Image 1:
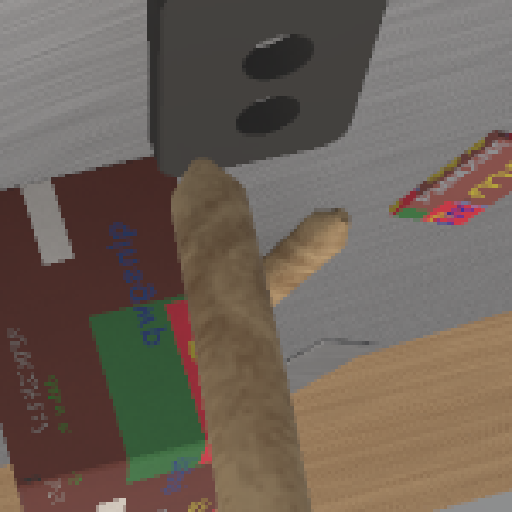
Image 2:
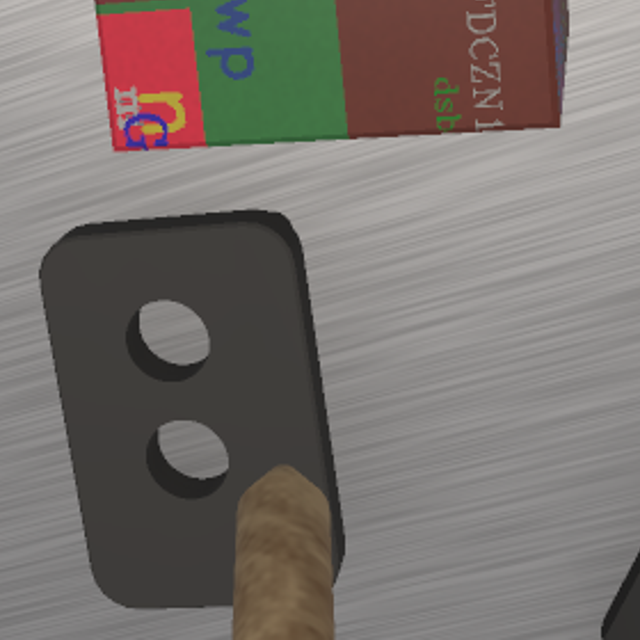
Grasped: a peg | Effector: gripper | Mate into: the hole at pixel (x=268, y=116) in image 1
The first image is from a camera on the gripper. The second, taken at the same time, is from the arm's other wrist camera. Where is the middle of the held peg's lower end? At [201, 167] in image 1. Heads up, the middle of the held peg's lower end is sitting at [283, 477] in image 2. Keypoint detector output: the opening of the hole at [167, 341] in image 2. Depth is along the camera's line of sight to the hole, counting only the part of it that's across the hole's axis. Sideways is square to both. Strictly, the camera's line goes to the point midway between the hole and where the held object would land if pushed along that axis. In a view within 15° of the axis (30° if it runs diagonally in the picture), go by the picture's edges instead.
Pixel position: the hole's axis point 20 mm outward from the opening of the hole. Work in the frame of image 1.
[317, 241]
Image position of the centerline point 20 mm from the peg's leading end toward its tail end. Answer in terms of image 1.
[227, 296]
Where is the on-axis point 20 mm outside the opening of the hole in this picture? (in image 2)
[114, 414]
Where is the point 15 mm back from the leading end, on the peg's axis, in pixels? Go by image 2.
[283, 577]
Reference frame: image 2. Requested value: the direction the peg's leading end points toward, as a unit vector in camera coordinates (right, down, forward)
[0.00, -0.42, 0.91]
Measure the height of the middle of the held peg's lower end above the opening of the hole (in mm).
12 mm
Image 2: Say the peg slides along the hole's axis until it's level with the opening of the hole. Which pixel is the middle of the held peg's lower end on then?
[303, 430]
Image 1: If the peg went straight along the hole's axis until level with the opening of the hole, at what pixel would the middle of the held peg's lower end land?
[173, 91]
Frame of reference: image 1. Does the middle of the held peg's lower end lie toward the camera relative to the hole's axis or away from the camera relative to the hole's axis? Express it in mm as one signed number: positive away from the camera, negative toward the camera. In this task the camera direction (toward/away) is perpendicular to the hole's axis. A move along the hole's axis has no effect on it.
-15
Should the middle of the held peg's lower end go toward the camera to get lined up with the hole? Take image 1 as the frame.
no
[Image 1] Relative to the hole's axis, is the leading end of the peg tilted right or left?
right
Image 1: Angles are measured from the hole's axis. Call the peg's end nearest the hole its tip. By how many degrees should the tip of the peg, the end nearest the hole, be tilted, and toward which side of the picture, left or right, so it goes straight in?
5.1° to the left
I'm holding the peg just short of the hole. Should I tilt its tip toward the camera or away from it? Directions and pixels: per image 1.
Toward the camera.
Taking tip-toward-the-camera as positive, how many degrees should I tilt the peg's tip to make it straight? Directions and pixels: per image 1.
15.7 degrees
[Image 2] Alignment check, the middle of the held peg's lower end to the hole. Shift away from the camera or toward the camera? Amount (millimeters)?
toward, 1 mm
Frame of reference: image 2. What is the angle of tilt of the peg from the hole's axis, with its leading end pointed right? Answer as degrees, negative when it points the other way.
-15.3
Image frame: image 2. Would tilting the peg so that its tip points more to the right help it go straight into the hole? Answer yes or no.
yes
